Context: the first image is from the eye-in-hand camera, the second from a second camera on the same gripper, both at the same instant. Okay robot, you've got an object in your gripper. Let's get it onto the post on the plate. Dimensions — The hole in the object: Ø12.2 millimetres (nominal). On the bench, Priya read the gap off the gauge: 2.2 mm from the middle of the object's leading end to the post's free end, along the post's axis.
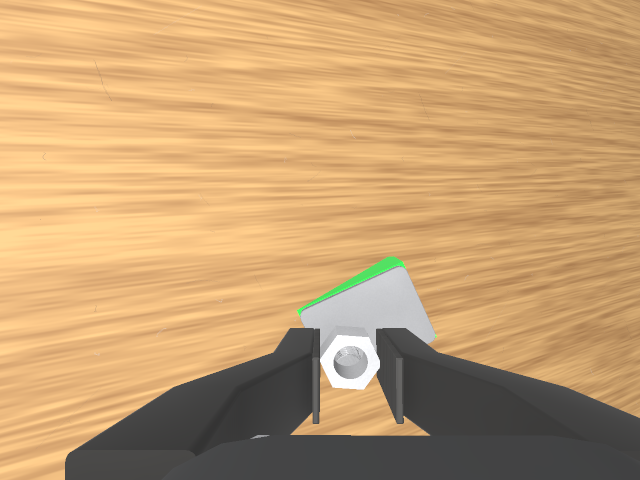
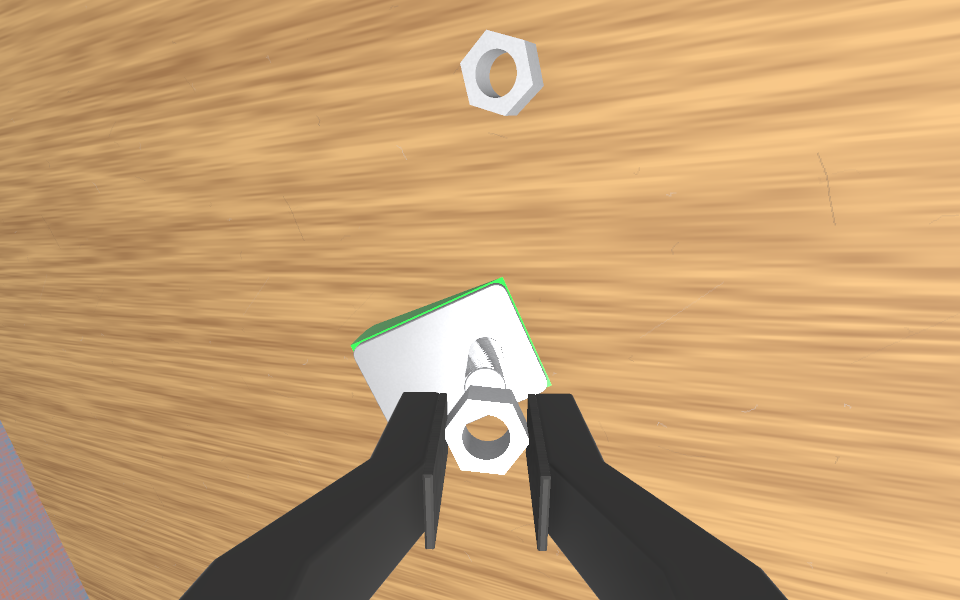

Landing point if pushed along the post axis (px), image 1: (347, 348)
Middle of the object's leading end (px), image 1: (347, 350)
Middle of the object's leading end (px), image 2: (487, 420)
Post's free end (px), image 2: (485, 388)
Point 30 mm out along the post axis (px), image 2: (483, 439)
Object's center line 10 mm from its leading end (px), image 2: (486, 437)
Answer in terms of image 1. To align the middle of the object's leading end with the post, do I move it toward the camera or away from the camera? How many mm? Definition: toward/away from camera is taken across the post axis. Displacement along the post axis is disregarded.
Away, 8.3 mm
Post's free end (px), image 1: (348, 369)
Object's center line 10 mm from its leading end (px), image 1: (350, 362)
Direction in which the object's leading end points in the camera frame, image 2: [0.04, -0.18, 0.98]
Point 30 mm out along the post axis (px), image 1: (356, 415)
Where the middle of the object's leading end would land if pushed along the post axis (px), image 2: (487, 416)
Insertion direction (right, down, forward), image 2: [0.01, -0.18, 0.98]
